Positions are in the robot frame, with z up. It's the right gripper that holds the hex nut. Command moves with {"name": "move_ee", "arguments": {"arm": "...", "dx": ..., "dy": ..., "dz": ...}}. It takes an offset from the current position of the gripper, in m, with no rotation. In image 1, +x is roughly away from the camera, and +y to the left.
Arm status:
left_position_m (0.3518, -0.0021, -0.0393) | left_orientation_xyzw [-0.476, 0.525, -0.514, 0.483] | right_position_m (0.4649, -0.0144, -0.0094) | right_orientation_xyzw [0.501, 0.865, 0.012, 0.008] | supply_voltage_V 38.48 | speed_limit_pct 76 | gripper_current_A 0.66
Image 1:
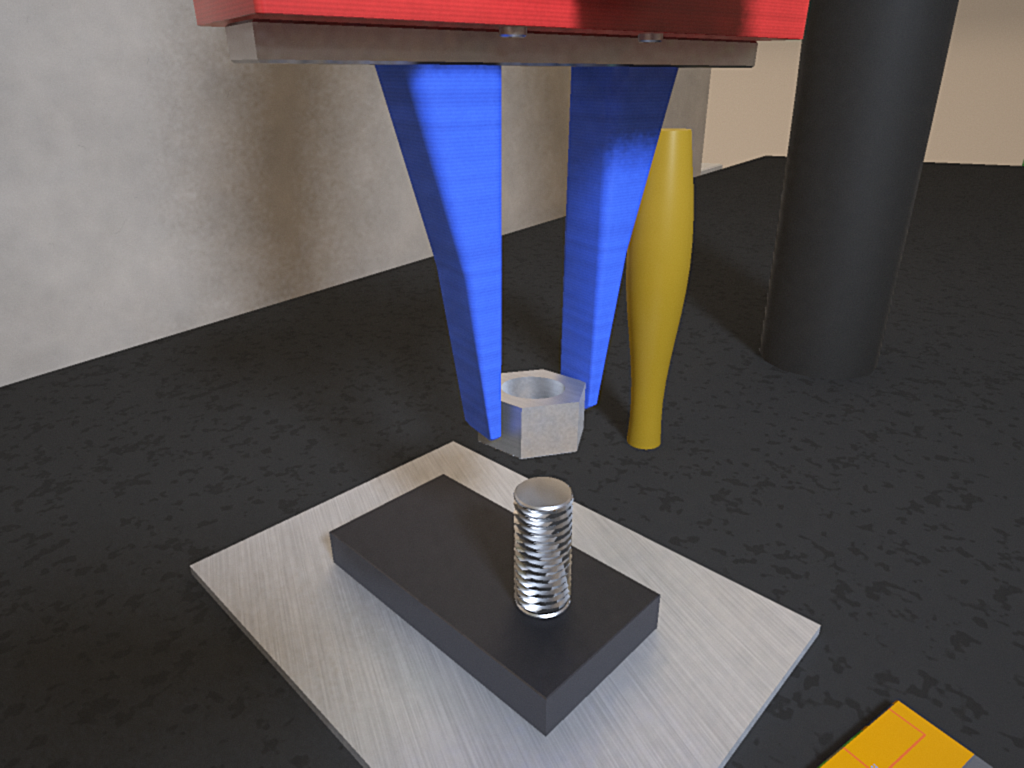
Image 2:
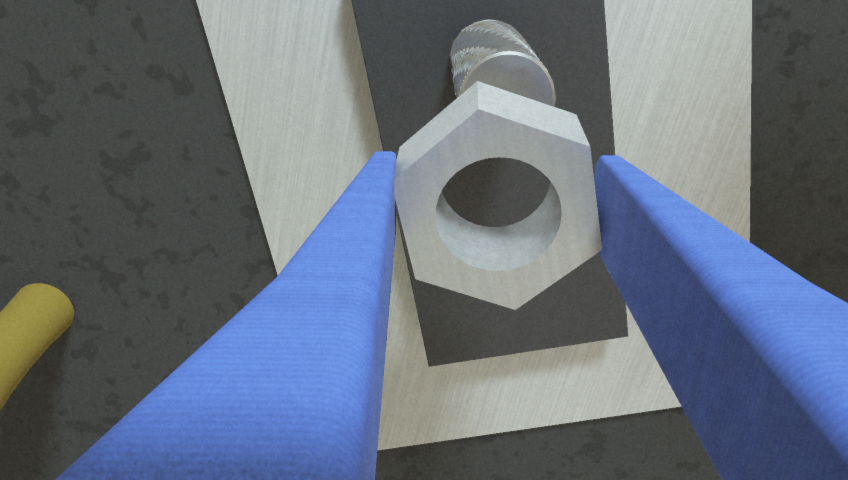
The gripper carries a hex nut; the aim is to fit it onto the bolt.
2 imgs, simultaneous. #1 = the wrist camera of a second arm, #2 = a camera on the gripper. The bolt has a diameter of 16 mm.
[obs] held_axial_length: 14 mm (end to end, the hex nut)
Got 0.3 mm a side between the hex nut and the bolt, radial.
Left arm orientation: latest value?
[-0.476, 0.525, -0.514, 0.483]
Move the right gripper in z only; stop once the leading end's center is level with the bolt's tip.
{"name": "move_ee", "arguments": {"arm": "right", "dx": 0.0000, "dy": 0.0000, "dz": -0.0122}}
